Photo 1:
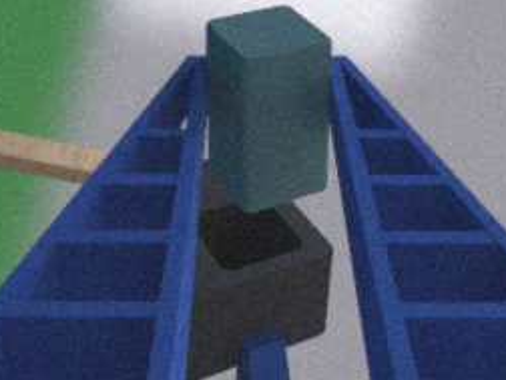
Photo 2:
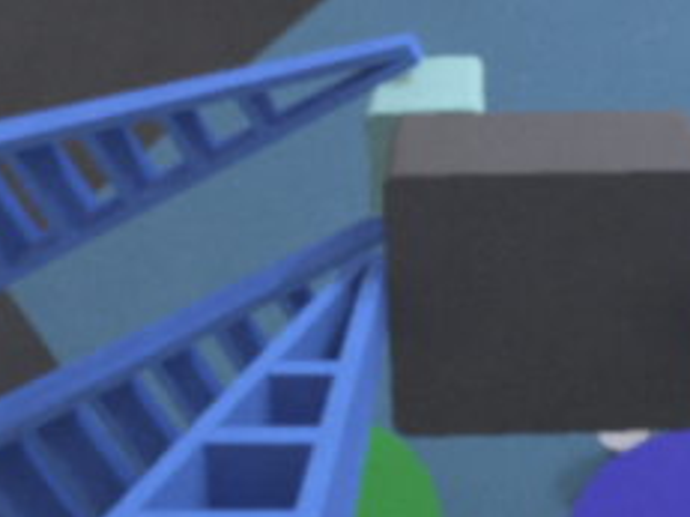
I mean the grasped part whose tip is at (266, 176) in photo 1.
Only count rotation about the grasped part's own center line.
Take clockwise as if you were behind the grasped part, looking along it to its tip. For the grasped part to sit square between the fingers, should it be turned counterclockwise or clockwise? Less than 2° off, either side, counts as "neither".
Clockwise
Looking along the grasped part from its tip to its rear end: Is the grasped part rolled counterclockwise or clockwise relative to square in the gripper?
Clockwise
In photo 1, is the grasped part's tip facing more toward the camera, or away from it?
Away
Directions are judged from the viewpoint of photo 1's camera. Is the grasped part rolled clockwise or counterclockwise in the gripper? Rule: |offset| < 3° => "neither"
Counterclockwise
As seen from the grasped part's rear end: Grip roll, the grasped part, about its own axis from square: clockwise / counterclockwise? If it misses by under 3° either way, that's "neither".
Counterclockwise
